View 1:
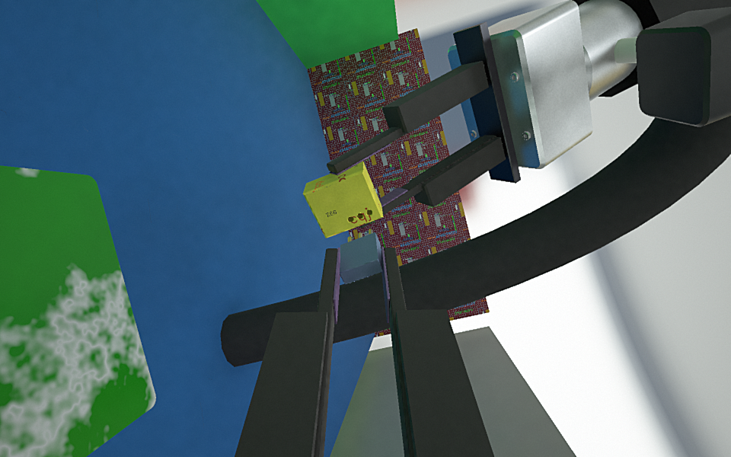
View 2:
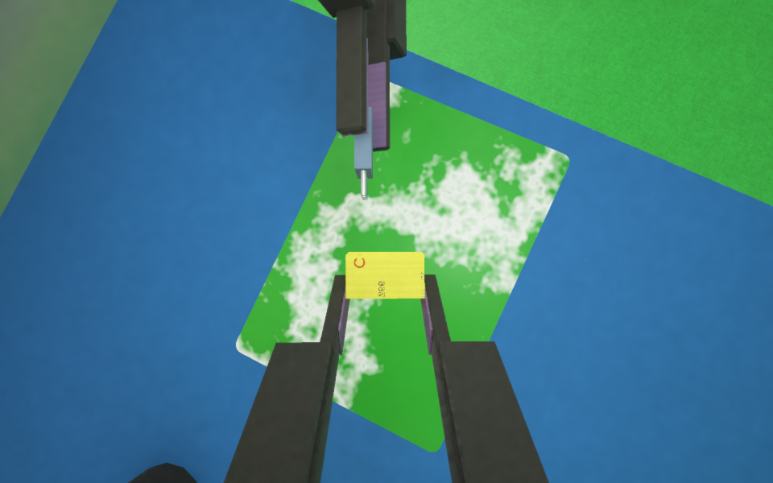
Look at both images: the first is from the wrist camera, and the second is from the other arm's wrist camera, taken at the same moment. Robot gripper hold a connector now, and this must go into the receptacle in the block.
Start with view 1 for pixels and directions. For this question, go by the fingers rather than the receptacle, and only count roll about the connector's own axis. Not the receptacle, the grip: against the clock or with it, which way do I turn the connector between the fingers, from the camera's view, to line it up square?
with
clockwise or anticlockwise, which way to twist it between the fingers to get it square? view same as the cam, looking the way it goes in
clockwise
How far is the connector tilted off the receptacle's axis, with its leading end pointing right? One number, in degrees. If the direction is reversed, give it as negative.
0
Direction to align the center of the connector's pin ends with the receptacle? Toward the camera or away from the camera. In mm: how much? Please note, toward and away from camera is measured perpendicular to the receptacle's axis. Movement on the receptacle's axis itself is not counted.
away, 0.4 mm
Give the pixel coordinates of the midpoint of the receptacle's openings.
[359, 216]
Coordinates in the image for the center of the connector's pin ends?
[360, 234]
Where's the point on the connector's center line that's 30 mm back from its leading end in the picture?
[361, 270]
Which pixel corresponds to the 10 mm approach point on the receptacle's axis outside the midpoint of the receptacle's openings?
[360, 225]
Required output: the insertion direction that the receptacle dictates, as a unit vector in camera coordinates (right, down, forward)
[-0.02, -0.46, 0.89]
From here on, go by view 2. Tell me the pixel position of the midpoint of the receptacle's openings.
[363, 253]
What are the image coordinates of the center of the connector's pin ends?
[364, 197]
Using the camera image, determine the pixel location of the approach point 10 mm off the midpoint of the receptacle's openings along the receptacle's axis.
[363, 226]
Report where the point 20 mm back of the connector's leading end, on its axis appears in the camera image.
[364, 144]
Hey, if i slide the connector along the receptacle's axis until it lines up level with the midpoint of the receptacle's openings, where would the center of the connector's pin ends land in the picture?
[364, 253]
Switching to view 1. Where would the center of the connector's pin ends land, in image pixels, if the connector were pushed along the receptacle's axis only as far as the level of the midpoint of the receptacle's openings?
[359, 215]
